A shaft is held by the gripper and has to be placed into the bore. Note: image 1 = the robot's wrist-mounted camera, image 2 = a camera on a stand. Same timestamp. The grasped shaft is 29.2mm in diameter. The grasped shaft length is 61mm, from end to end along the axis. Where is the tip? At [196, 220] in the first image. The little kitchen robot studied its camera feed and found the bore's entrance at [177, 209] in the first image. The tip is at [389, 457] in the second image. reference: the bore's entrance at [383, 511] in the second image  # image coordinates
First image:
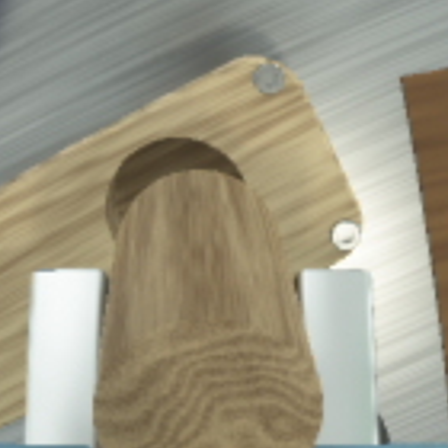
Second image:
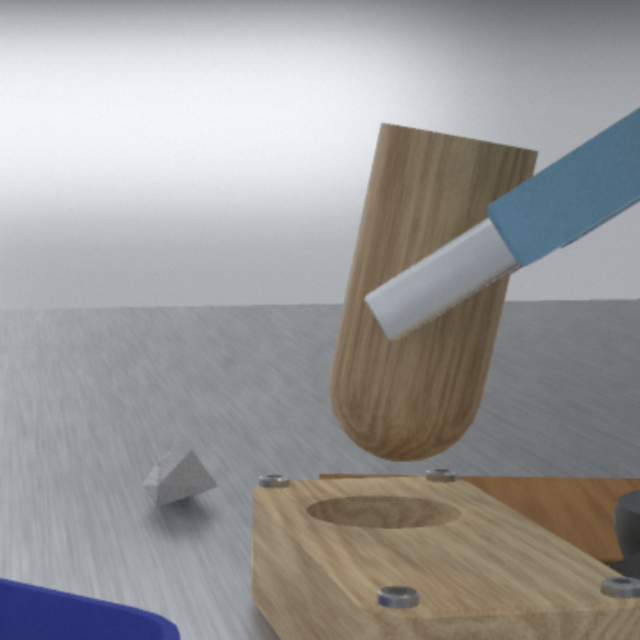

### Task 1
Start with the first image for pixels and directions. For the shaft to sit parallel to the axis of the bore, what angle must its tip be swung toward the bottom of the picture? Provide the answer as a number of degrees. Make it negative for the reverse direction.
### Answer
10.7

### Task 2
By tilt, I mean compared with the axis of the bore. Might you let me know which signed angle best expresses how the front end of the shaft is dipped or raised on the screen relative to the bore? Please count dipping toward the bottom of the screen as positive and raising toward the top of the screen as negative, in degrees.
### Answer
-10.7°

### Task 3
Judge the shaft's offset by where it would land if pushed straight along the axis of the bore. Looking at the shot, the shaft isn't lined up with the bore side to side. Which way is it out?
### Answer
Right

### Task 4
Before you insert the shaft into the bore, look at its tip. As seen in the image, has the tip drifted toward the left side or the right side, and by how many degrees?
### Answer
The left side, 1.7 degrees

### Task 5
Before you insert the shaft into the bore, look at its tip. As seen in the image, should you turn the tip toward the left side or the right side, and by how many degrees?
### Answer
The right side, 1.7 degrees

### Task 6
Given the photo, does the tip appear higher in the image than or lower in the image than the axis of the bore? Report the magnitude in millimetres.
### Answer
0 mm
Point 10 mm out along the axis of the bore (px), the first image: [176, 220]
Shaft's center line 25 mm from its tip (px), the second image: [417, 330]
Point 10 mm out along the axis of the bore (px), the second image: [384, 459]
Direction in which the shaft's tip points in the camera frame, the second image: [-0.18, 0.96, 0.22]
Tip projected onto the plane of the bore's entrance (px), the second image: [388, 507]
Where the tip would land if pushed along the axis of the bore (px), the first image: [196, 209]
